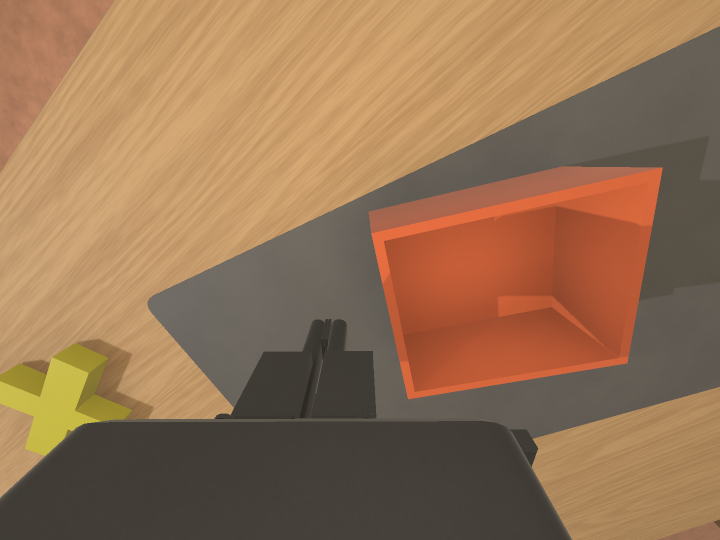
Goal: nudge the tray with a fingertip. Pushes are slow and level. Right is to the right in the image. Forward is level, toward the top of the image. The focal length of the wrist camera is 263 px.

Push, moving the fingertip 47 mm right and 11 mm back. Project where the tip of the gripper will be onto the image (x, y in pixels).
(425, 350)

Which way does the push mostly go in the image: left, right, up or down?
right

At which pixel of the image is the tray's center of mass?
(481, 276)

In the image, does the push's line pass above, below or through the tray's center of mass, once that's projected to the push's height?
Below it

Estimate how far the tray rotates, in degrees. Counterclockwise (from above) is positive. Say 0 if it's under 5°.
13

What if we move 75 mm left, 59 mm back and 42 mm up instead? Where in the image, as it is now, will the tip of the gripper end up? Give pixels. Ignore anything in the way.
(141, 509)

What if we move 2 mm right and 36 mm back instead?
(336, 388)

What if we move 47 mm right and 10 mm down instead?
(424, 319)
